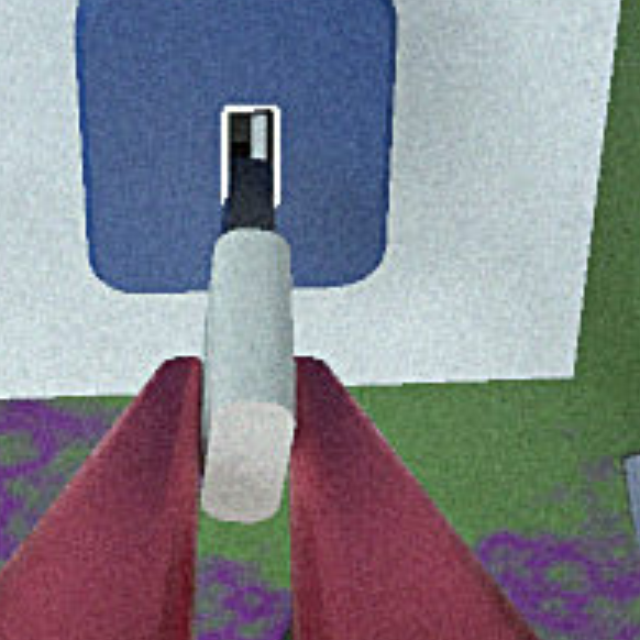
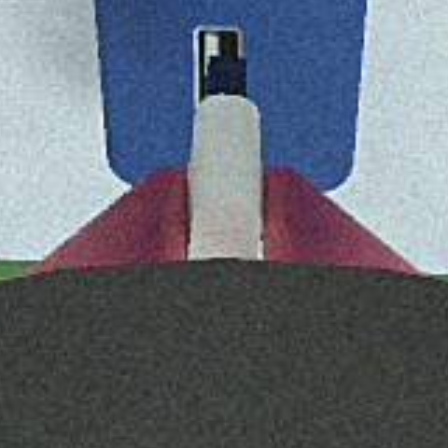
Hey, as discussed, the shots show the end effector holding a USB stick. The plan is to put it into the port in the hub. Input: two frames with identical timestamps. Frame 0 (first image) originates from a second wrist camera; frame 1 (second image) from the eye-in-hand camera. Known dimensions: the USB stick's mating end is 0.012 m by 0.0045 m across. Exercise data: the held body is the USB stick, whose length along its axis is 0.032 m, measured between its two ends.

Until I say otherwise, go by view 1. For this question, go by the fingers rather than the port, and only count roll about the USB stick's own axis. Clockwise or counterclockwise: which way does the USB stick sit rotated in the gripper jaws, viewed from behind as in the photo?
Clockwise
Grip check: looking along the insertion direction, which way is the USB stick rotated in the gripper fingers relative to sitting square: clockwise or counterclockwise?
Clockwise
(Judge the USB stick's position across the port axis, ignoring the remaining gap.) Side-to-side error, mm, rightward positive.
-0.9 mm
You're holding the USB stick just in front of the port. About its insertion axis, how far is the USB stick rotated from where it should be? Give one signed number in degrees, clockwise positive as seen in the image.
+6°
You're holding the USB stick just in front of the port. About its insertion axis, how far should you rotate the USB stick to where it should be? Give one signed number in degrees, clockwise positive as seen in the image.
-6°
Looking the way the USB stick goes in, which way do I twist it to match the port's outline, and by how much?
Counterclockwise, 6°
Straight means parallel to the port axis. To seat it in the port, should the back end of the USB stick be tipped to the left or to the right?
right
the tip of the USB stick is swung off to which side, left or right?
right
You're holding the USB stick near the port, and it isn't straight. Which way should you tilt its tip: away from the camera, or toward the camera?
away
